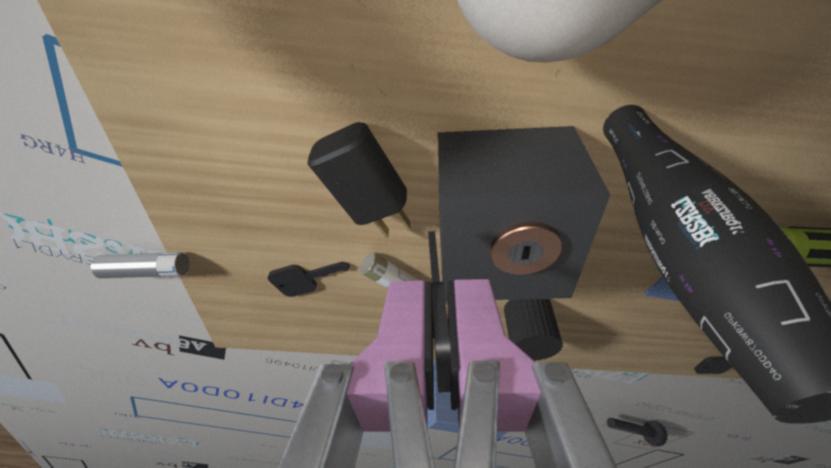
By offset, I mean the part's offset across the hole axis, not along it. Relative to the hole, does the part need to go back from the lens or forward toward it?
Back from the lens, 25.9 mm.
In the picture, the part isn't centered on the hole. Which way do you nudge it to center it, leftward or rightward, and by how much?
Rightward, 33.6 mm
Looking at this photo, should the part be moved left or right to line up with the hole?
It should be moved right.
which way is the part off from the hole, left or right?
left
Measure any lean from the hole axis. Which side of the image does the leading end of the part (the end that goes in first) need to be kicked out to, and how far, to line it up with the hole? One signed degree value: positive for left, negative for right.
-2.5°
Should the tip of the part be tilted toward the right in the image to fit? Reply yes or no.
yes
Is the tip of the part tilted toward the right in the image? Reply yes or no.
no
